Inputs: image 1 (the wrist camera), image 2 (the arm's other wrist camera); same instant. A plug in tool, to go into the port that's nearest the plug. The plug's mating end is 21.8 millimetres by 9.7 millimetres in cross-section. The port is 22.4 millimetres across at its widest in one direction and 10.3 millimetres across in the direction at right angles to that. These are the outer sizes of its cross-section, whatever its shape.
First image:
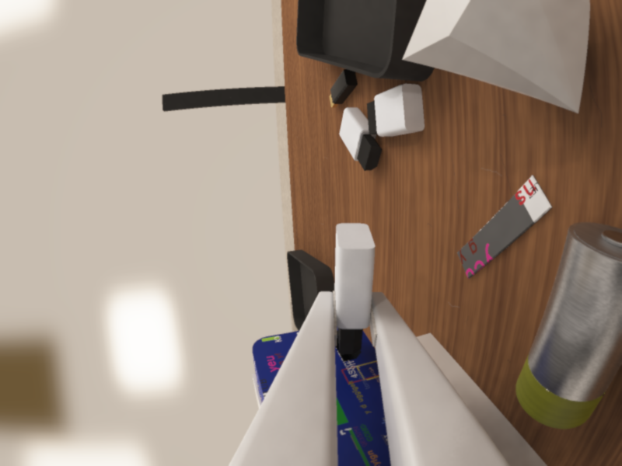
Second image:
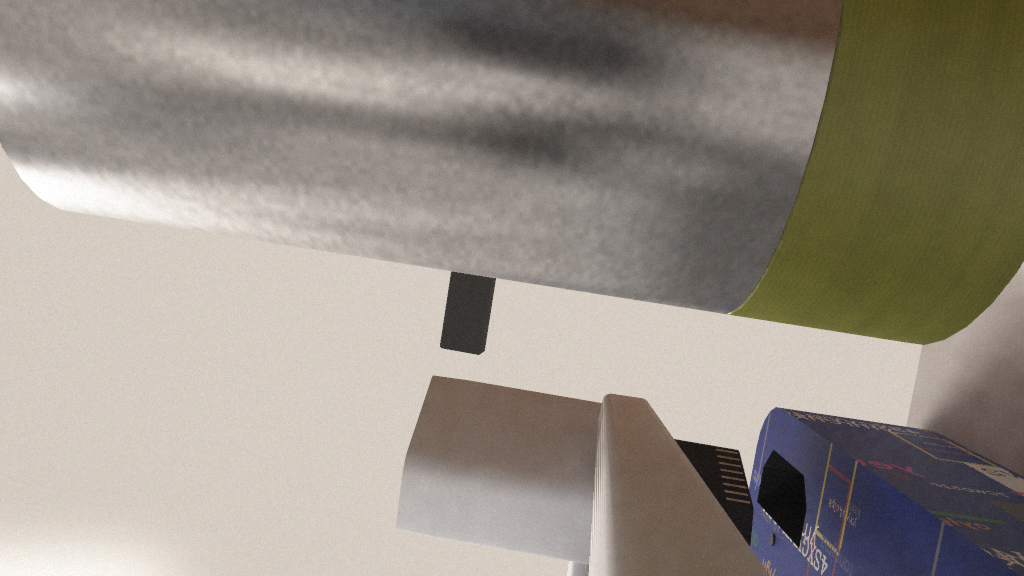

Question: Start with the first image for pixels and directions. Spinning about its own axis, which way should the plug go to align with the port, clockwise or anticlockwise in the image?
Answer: It should go anticlockwise.

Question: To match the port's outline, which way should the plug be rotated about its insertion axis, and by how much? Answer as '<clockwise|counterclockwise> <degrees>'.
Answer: counterclockwise 19

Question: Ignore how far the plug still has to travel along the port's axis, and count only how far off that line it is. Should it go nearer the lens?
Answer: No

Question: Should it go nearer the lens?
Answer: No

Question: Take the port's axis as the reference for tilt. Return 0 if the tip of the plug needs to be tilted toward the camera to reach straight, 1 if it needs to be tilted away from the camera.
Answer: 1

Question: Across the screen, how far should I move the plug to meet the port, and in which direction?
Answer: 1.6 mm to the left

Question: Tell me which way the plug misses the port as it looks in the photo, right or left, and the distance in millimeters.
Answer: Right, 1.6 millimeters

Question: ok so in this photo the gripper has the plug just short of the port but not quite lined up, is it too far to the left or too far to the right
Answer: too far to the right
